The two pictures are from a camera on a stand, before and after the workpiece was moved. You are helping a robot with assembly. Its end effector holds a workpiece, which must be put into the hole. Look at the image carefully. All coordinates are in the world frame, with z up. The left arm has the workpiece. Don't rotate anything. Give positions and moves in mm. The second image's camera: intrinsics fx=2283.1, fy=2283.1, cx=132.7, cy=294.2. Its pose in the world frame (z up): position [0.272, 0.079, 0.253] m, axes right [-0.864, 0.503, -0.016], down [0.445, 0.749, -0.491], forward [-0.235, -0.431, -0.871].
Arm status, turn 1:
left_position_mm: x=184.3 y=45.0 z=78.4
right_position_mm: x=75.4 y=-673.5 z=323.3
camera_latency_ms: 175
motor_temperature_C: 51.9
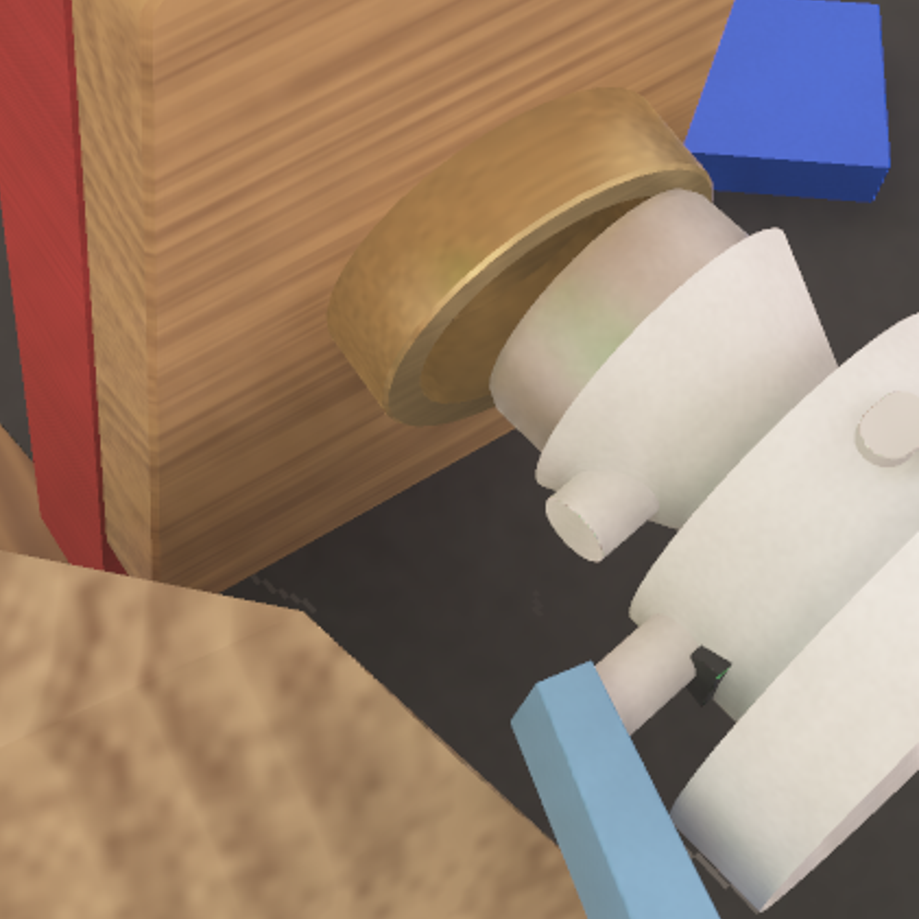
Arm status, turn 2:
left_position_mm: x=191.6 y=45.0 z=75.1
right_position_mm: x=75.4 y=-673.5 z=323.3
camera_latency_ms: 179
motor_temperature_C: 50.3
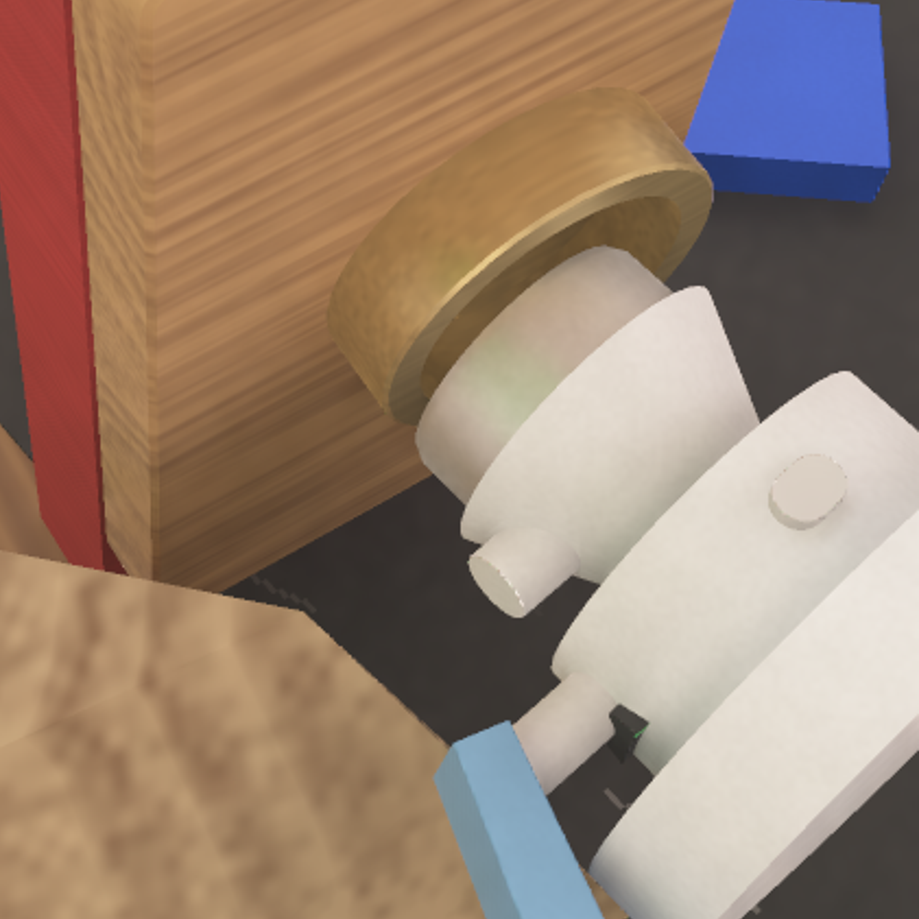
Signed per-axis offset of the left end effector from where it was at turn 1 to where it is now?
x=7.3 y=0.0 z=-3.3
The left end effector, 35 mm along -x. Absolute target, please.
x=156.6 y=45.0 z=75.1
